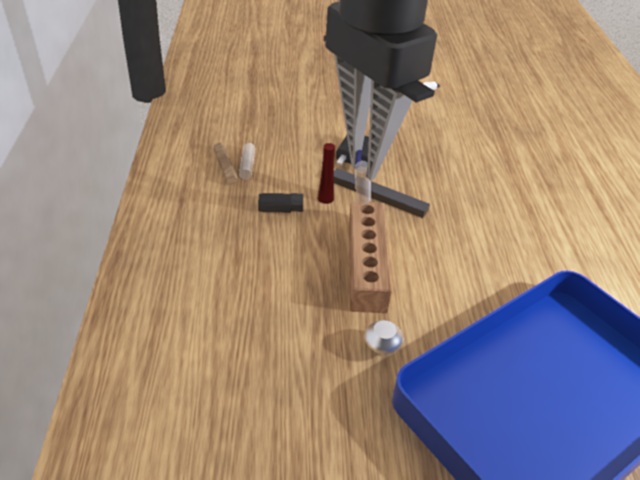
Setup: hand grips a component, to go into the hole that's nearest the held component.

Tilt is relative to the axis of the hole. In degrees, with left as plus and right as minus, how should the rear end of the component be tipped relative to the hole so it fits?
-5°
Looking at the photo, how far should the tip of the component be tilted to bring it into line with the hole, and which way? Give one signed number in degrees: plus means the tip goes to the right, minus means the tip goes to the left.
-5°
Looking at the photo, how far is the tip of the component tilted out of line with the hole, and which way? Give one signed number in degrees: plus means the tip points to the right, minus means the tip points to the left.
5°
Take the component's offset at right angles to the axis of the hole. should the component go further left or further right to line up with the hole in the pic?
further right
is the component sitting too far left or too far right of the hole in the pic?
too far left
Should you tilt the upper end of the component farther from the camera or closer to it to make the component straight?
farther
